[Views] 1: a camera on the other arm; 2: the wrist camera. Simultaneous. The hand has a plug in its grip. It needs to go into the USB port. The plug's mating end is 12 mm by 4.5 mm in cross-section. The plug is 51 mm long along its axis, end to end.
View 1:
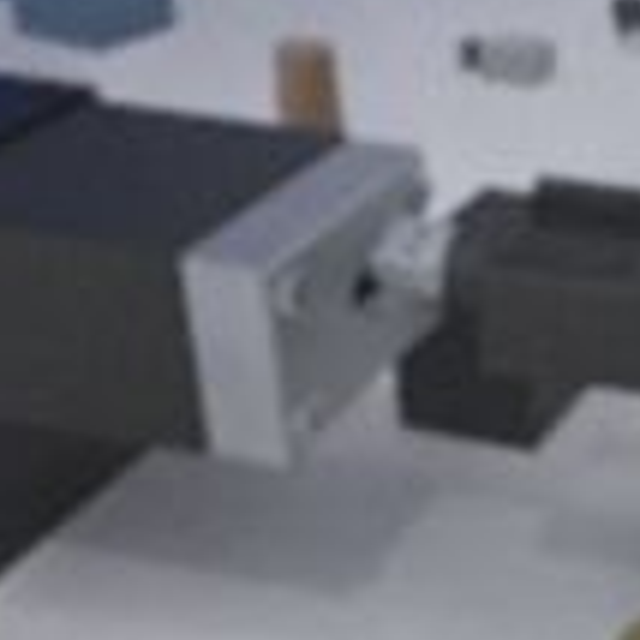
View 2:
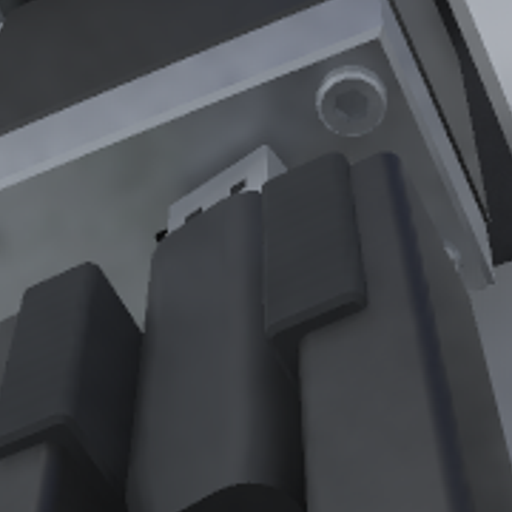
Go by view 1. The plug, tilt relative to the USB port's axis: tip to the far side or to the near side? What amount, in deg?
near side, 3.4°
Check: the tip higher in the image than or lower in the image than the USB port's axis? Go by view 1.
higher
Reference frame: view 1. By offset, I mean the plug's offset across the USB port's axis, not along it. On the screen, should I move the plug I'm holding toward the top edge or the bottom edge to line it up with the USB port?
bottom
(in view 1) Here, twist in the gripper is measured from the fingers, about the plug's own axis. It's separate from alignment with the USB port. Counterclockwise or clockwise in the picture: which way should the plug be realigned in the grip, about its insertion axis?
clockwise
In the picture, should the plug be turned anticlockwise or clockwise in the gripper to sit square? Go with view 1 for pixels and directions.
clockwise
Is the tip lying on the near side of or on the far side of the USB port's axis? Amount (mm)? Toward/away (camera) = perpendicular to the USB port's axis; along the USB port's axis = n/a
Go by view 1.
far side, 1 mm
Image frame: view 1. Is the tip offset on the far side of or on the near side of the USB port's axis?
far side
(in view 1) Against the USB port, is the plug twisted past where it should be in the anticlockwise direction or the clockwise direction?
anticlockwise
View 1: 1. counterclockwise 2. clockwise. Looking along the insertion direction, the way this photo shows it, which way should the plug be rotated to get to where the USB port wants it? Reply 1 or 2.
2
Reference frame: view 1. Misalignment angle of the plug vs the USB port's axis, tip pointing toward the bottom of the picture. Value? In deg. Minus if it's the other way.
0.8
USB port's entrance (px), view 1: (370, 283)
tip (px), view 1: (384, 248)
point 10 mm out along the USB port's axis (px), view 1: (428, 292)
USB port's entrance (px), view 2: (219, 233)
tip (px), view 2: (230, 190)
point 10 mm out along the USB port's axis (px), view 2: (211, 285)
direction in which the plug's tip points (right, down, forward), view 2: [0.00, -0.48, 0.87]
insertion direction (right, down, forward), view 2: [0.06, -0.50, 0.87]
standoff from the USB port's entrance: 1 mm
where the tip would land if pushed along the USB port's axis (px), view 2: (231, 185)
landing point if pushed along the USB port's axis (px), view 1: (377, 247)
